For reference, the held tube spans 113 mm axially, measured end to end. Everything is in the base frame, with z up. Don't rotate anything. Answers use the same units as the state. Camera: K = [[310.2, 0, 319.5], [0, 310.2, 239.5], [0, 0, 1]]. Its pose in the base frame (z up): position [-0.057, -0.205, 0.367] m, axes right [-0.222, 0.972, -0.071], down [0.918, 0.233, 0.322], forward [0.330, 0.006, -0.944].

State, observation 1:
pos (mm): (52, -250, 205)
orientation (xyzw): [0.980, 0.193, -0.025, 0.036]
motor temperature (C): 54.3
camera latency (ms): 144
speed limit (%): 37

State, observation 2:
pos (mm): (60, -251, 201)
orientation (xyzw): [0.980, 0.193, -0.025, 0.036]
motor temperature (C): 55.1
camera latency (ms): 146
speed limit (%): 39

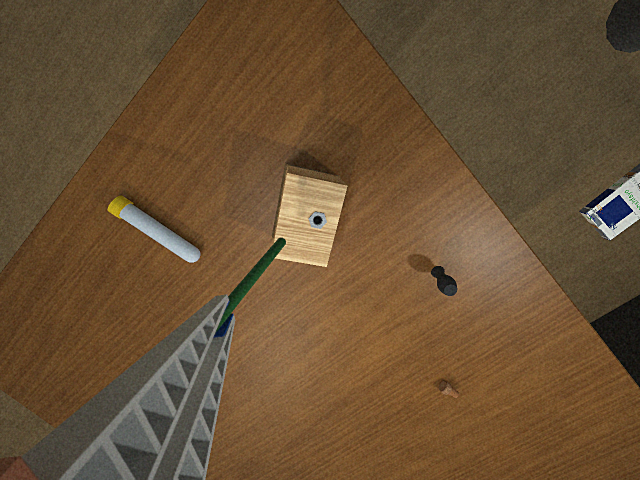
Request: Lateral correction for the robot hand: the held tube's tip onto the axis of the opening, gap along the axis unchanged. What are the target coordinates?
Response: (48, -218, 196)

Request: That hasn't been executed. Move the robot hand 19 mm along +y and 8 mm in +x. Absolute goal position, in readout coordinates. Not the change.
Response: (68, -232, 201)
